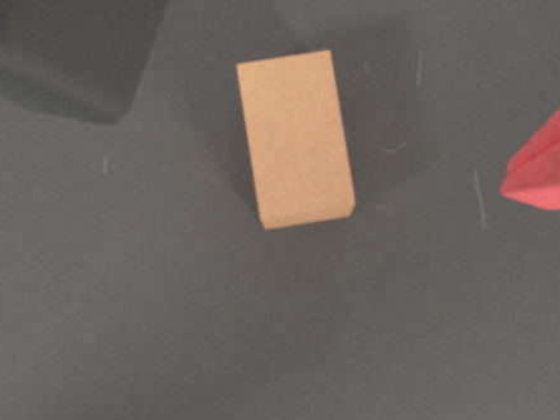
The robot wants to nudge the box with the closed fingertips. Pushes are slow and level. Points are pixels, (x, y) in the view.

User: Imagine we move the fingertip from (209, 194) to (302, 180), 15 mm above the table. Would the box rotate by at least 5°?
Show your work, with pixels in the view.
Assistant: In the view, it goes mostly right.
The center of mass is at (295, 144). Projected to the push's height, it's at (296, 148).
The push's line passes below the center of mass.
Pushing right, below the center of mass, turns it counterclockwise.
Answer: Yes.
